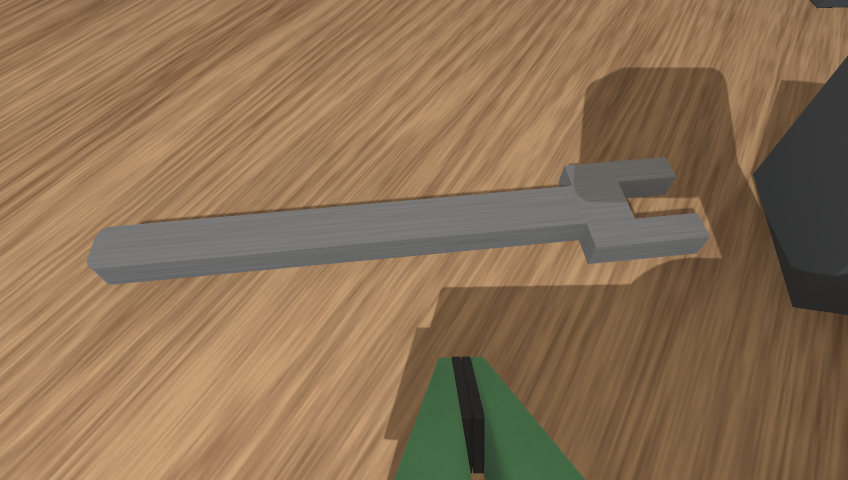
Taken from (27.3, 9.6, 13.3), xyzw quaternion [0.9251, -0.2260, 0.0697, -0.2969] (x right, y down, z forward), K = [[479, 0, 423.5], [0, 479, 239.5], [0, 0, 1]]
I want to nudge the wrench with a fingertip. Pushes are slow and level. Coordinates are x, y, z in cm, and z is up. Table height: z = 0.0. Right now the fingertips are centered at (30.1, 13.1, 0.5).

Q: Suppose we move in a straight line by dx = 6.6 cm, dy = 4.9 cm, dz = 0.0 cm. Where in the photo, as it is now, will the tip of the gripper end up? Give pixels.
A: (551, 176)

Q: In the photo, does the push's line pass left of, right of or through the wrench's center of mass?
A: Right of it

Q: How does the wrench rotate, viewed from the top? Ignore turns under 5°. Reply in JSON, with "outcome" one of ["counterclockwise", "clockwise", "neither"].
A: {"outcome": "counterclockwise"}

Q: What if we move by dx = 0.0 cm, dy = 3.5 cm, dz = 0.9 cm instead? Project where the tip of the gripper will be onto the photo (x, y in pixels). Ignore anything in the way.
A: (402, 262)

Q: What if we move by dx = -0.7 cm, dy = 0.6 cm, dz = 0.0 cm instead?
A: (428, 373)

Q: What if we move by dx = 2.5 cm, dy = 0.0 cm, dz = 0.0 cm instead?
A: (537, 339)
